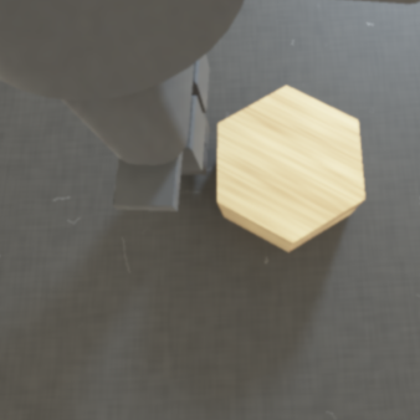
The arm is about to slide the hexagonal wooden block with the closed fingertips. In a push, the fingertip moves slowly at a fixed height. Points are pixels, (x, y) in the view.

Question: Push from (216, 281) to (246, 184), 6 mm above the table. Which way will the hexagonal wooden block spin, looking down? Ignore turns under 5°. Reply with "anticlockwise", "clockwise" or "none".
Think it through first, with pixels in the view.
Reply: In the view, it goes mostly up.
The center of mass is at (287, 171). Projected to the push's height, it's at (286, 176).
The push's line passes left of the center of mass.
Pushing up, left of the center of mass, turns it clockwise.
Answer: clockwise
